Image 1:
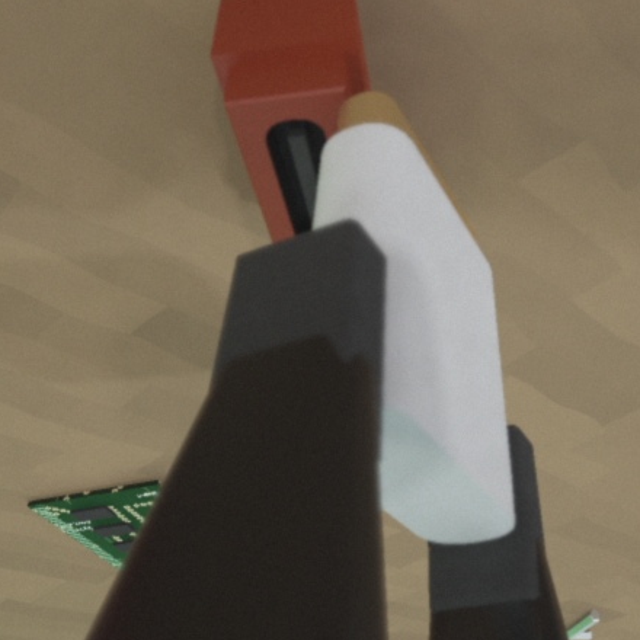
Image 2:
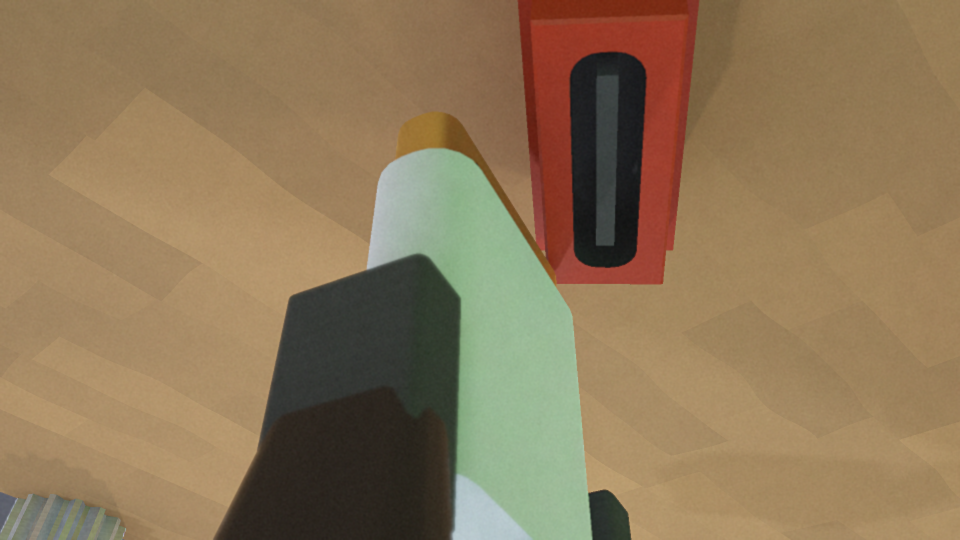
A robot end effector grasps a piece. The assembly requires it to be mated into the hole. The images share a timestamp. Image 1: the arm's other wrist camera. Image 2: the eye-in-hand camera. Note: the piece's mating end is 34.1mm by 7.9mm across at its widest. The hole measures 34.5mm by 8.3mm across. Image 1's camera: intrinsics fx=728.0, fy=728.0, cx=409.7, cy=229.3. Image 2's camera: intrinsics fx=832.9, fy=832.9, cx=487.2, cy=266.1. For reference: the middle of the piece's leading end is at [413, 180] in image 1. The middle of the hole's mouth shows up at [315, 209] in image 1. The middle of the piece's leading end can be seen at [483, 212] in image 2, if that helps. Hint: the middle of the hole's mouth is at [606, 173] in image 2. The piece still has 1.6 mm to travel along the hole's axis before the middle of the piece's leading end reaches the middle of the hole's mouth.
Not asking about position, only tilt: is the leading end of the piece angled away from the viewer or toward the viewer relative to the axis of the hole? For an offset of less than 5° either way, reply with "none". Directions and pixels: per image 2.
none
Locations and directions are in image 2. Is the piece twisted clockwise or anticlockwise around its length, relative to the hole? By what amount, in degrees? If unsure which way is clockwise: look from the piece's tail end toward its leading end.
20° anticlockwise
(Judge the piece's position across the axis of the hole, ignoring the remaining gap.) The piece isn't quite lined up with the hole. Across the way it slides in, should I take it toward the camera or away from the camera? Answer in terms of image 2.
toward
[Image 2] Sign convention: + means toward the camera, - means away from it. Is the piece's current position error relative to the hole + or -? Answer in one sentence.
The error is -.
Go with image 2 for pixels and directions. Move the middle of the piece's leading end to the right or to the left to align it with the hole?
right
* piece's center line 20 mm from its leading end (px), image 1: [414, 291]
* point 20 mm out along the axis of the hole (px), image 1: [314, 316]
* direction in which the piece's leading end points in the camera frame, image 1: [0.00, -0.74, 0.67]
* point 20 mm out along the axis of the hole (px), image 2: [608, 302]
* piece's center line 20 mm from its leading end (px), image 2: [483, 339]
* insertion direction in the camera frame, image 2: [0.08, -0.75, 0.66]
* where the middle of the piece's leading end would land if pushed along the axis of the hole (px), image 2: [484, 203]
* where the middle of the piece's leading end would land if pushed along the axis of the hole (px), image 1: [412, 172]
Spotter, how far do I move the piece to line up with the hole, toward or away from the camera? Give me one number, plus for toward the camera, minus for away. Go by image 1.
-6.4 mm
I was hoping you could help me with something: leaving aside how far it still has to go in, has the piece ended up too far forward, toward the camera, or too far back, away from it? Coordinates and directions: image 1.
forward
